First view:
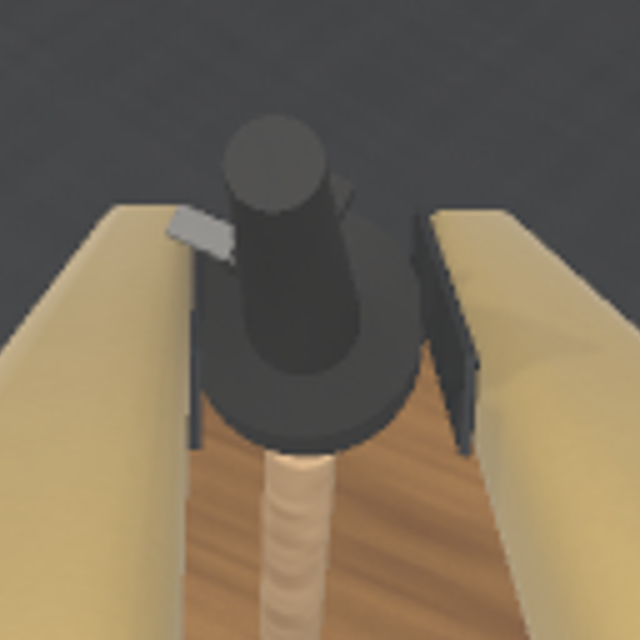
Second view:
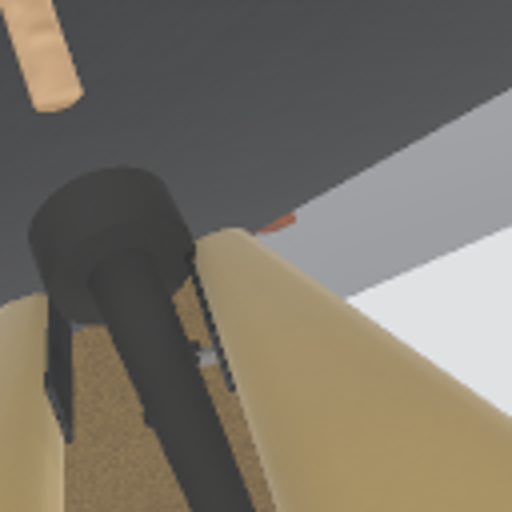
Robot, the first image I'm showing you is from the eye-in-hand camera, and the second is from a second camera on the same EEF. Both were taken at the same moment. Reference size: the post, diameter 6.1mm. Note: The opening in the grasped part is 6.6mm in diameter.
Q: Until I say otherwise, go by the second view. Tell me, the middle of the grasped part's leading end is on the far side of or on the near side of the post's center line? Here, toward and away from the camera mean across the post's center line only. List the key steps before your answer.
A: The second view: leading end at (99, 221), post at (58, 99)
The first view: leading end at (307, 345), post at (301, 437)
Let g be the gap along the axis, d the offset away from the second view's camera, and s the offset to the right in the second view
s ≈ 0.0 mm
In the second view it looks 14.6 mm out along the axis: 0.91 g + 0.42 d = 14.6
In the first view it looks 7.0 mm out along the axis: 0.52 g + 0.85 d = 7.0
Solving: g = 17.1 mm, d = -2.2 mm
So: near side

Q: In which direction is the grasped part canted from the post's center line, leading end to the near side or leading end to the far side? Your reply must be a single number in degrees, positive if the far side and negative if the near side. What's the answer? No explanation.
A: +22
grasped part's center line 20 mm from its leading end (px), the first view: (294, 276)
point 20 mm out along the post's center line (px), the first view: (309, 298)
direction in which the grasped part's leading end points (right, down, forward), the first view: [0.13, 0.23, 0.97]
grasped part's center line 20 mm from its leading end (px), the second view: (157, 355)
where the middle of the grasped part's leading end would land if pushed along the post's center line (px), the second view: (55, 91)
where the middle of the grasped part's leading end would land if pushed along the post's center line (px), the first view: (300, 461)

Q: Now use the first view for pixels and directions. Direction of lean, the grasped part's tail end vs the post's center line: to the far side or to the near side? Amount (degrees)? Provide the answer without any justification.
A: 22 deg to the near side

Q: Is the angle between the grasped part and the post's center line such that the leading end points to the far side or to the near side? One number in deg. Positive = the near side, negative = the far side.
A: -22
